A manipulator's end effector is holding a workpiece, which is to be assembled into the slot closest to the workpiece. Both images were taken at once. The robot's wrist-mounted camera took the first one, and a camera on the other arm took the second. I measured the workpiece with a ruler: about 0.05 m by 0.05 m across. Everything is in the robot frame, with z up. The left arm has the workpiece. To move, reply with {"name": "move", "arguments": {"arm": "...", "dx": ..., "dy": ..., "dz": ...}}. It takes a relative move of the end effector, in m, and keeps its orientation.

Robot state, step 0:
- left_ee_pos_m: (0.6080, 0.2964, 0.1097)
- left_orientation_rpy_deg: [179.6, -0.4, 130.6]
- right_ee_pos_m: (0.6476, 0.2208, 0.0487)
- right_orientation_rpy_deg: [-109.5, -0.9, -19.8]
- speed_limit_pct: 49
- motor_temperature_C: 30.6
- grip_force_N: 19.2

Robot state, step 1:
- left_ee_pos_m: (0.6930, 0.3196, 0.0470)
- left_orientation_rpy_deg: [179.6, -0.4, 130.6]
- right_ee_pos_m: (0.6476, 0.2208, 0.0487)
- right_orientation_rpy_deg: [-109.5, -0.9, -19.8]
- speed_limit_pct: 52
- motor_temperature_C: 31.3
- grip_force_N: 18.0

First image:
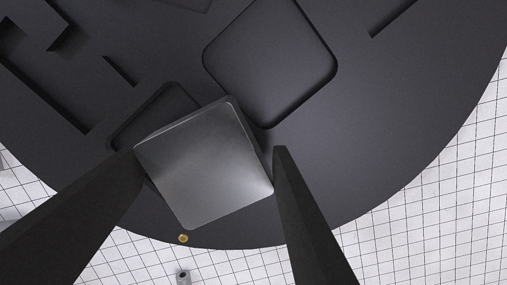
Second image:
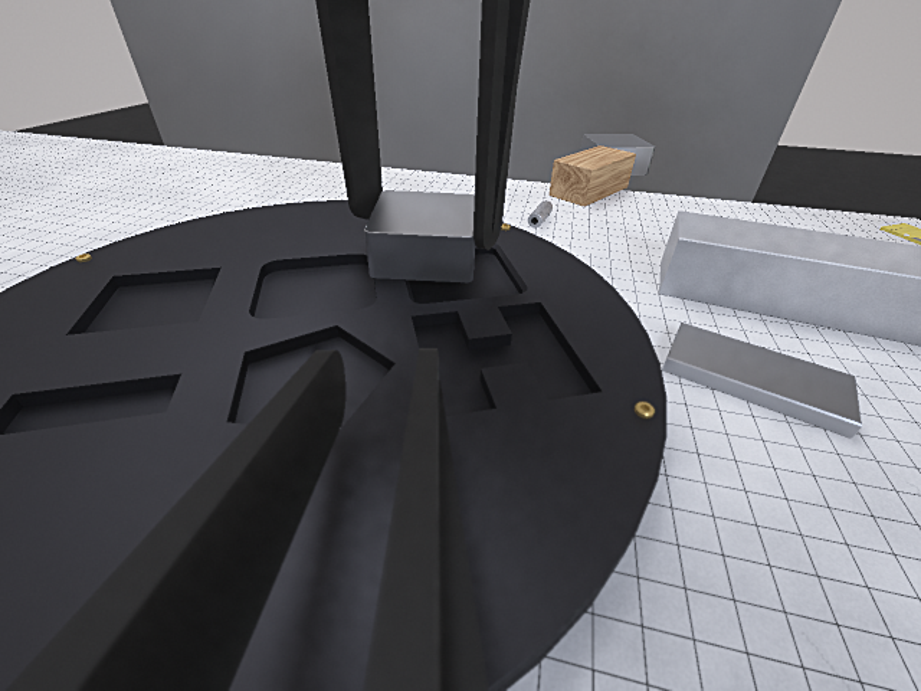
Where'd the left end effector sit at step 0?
(0.6080, 0.2964, 0.1097)
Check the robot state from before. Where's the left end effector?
(0.6930, 0.3196, 0.0470)
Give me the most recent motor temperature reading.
31.3 C
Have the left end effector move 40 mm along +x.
{"name": "move", "arguments": {"arm": "left", "dx": 0.0400, "dy": 0.0000, "dz": 0.0000}}
